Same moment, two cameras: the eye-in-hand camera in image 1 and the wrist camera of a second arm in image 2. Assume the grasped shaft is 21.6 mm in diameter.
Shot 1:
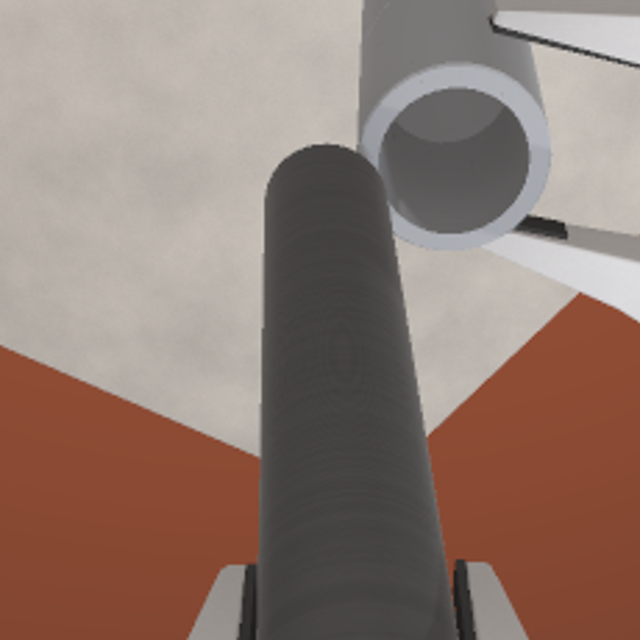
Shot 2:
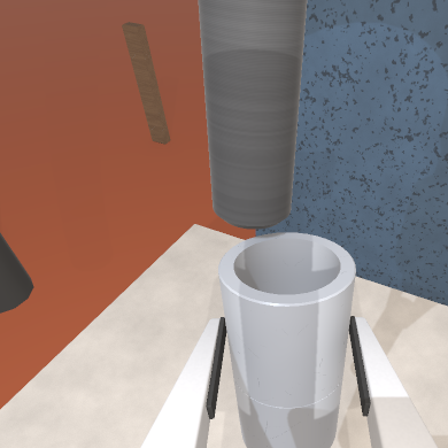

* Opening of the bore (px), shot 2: (287, 263)
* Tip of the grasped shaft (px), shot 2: (252, 213)
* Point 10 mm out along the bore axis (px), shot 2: (286, 226)
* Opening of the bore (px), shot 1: (453, 165)
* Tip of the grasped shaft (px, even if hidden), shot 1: (326, 200)
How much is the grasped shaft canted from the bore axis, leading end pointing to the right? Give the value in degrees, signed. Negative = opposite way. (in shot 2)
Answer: -4
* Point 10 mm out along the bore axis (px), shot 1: (456, 195)
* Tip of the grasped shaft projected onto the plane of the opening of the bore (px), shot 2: (253, 226)
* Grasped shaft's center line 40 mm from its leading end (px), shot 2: (253, 38)
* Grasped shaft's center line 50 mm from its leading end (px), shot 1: (338, 369)
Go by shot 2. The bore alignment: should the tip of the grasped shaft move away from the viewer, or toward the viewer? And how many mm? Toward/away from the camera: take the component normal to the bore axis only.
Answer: Toward, 21.1 mm
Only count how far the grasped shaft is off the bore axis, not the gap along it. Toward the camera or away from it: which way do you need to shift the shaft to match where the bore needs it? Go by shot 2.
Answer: Toward
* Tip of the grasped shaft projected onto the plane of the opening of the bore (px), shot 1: (327, 188)
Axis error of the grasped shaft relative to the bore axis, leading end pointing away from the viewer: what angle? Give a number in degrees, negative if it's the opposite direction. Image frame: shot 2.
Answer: +4
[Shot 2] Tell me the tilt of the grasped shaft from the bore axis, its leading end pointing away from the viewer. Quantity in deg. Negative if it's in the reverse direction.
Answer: +4
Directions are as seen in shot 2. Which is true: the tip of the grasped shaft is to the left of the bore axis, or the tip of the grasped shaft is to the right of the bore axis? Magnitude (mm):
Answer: Left, 8.7 mm
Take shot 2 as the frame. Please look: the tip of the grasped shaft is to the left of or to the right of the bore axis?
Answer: Left
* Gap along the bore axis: 3.9 mm
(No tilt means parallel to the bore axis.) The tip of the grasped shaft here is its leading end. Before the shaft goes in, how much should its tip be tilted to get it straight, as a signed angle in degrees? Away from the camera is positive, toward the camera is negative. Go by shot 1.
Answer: -3°
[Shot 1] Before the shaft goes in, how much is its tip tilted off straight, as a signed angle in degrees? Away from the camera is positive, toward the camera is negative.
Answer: +3°
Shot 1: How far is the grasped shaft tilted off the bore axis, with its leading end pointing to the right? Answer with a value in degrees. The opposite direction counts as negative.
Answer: -4
